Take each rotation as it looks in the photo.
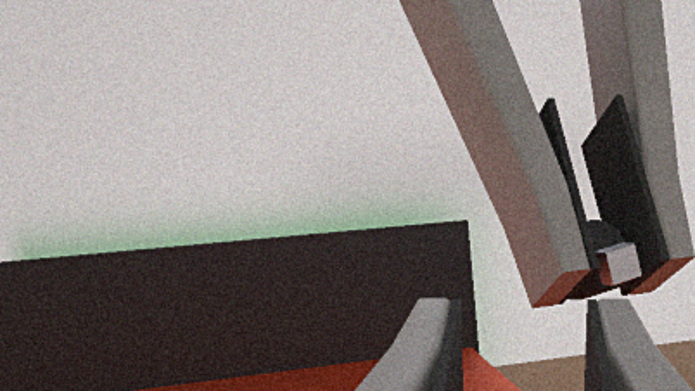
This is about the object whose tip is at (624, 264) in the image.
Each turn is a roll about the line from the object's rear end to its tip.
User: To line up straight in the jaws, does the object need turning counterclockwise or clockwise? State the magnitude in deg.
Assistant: clockwise, 10°
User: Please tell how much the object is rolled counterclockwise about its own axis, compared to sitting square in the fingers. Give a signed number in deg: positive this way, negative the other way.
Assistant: 10
